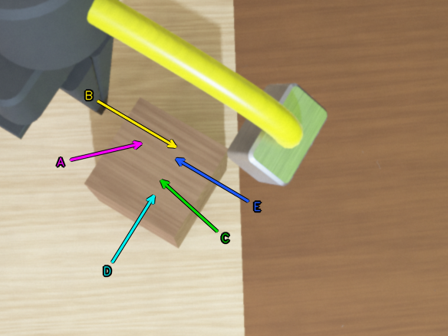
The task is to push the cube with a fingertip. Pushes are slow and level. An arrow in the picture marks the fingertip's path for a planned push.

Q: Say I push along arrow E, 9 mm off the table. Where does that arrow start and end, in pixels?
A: From [247, 200] to [176, 159]

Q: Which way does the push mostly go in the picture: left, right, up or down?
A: left

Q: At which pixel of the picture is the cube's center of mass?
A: [160, 176]

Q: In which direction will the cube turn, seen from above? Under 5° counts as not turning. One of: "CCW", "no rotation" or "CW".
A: CCW
